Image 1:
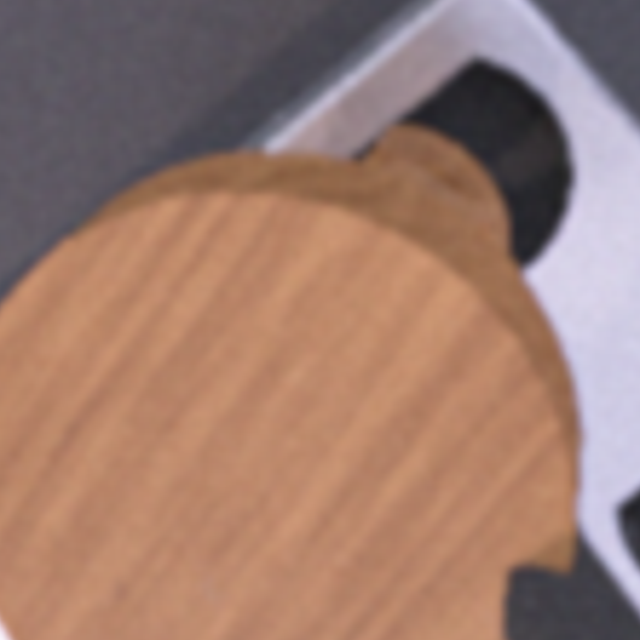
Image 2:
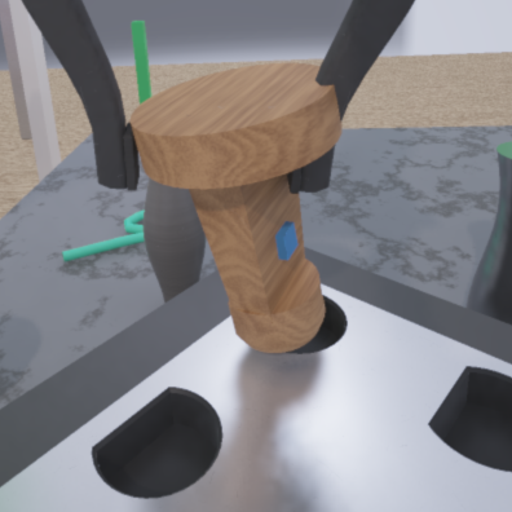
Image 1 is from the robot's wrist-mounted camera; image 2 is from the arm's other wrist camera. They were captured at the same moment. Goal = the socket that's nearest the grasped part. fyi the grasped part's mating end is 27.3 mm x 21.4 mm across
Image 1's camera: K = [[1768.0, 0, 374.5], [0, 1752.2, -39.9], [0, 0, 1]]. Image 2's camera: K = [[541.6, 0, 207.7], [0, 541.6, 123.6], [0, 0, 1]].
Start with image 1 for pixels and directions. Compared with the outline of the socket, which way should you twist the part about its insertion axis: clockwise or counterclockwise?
Twist it clockwise.

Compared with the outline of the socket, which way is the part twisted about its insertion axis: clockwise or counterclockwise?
It's twisted counterclockwise.

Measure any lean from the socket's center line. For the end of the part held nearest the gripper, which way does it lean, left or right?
left

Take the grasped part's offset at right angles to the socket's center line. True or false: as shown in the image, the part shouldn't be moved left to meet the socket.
True

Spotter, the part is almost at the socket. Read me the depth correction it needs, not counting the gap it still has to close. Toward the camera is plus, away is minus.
+5.3 mm

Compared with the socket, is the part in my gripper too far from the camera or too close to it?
It's too far from the camera.

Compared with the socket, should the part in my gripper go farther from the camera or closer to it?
It should go closer to the camera.
